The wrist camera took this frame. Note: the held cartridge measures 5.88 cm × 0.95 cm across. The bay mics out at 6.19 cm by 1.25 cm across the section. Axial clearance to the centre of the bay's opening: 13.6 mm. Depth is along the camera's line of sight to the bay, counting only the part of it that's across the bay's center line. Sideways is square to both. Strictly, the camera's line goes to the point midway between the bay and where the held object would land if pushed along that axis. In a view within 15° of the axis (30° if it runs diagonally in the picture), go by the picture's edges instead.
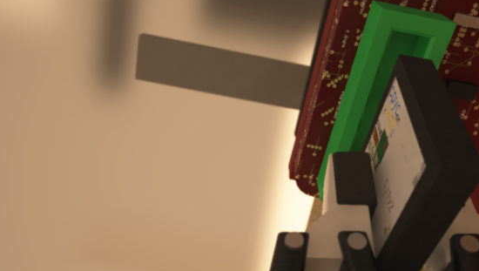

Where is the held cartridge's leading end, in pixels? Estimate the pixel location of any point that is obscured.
(379, 139)
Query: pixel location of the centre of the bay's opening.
(380, 123)
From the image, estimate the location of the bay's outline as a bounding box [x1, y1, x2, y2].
[338, 31, 432, 197]
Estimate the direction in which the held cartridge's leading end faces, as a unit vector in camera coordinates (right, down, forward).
[0.09, -0.66, 0.75]
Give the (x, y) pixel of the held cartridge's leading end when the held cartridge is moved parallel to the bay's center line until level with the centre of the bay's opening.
(371, 122)
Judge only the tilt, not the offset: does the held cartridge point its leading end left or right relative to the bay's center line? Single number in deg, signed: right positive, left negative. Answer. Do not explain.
7
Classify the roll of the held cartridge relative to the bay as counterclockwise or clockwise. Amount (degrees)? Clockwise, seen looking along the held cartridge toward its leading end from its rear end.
Counterclockwise, 2°
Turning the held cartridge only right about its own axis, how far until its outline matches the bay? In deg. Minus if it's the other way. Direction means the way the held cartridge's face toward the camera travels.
2
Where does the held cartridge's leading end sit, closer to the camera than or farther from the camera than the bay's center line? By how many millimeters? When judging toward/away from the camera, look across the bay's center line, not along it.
Closer, 1.7 mm
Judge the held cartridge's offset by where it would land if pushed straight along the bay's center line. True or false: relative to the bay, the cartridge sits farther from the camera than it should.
False
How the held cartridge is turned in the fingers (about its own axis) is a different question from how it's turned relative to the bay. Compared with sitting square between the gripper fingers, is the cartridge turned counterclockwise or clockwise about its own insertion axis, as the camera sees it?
Clockwise
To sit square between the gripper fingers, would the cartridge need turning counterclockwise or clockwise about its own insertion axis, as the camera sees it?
Counterclockwise
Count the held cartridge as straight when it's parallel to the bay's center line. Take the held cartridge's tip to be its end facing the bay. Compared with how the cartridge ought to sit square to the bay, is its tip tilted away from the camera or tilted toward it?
Toward it
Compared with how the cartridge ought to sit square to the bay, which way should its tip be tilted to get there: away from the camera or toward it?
Away from the camera
